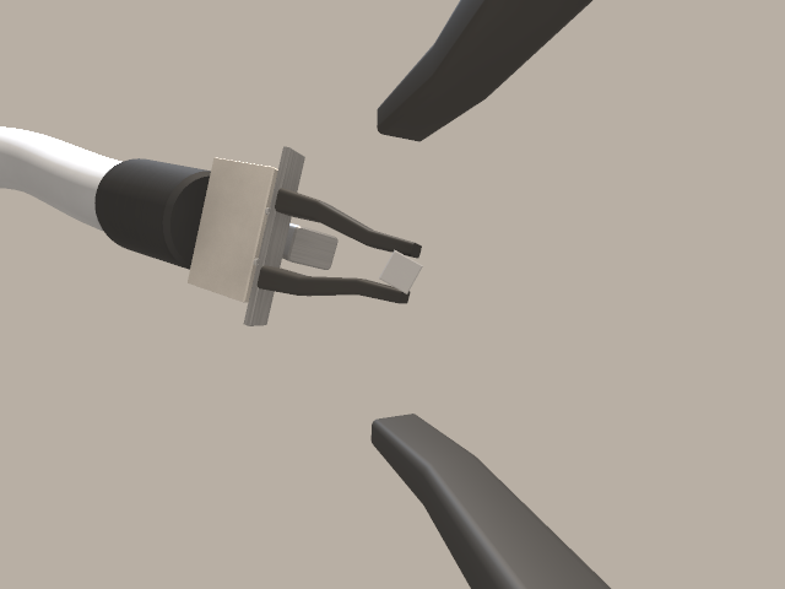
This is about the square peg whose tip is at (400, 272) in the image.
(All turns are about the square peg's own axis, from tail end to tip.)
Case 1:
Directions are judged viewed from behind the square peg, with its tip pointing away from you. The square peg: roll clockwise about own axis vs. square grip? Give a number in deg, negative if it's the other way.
-15
